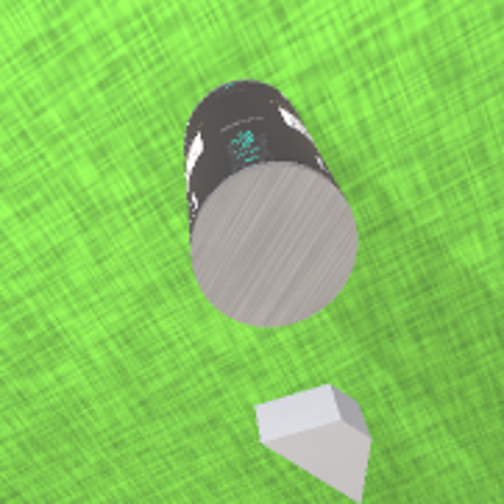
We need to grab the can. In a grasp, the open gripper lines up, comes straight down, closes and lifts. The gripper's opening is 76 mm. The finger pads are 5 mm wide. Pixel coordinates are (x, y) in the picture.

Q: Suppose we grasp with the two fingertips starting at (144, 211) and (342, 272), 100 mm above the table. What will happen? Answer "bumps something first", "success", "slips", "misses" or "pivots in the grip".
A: success
